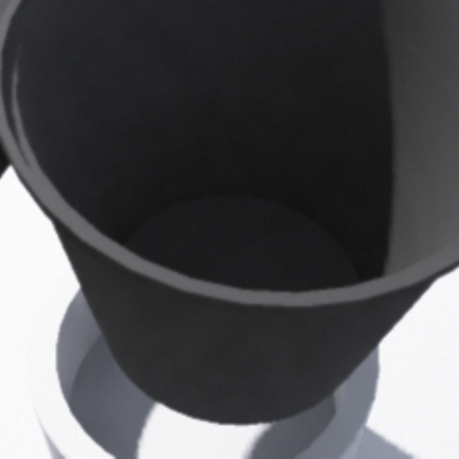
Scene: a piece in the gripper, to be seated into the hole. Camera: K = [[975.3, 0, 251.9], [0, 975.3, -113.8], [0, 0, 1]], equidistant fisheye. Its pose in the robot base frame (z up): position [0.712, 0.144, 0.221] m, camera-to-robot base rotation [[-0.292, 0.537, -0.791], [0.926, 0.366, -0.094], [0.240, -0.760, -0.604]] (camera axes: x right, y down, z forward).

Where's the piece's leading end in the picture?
x=235, y=302

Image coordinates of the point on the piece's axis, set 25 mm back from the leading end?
x=250, y=207

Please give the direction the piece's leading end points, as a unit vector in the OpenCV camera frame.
[-0.09, 0.80, 0.59]

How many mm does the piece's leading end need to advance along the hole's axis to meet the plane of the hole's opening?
12.3 mm

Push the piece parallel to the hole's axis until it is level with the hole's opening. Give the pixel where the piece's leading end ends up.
x=233, y=341

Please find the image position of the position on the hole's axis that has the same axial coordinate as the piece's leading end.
x=203, y=311

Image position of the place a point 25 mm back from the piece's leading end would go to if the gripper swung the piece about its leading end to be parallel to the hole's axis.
x=241, y=203

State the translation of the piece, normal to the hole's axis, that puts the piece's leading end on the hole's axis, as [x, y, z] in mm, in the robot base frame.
[2.9, -3.8, -0.8]

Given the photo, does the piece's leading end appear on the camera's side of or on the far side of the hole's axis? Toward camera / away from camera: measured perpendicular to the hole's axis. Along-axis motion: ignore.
Far side

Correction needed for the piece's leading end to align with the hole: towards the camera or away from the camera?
Towards

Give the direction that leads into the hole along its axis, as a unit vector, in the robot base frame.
[0.00, 0.21, -0.98]

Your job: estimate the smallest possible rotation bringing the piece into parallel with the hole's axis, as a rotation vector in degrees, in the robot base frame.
[3, -1, 0]

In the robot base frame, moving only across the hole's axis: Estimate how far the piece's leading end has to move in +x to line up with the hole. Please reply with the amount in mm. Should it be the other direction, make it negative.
+2.9

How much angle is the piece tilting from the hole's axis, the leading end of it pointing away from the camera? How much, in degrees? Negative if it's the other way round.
+1.5

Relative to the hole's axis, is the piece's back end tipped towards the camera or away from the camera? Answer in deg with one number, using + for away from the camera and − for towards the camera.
-1.5

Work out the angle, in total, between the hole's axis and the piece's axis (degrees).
3.1°
